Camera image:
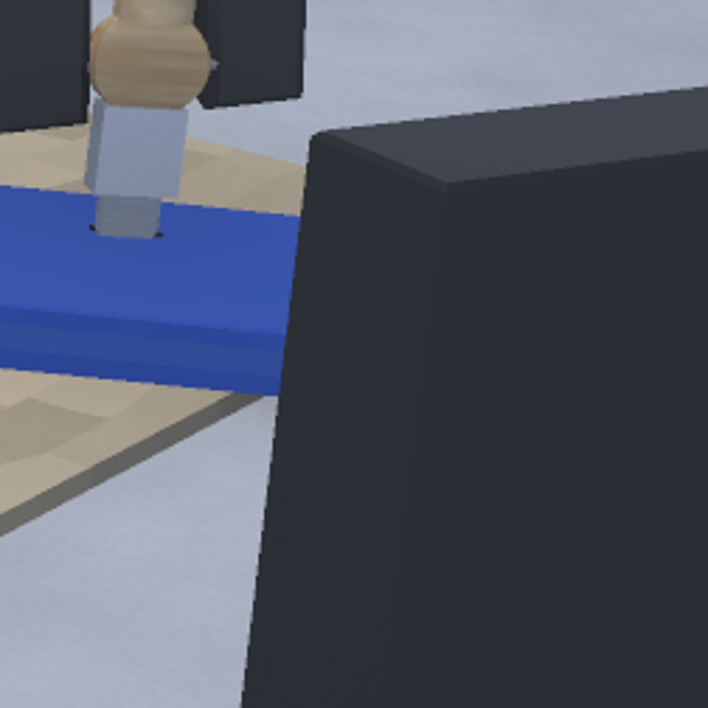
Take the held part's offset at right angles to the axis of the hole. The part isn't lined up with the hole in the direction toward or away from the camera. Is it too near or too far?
Too near

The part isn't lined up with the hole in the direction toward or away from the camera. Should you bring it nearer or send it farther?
Farther

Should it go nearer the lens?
No
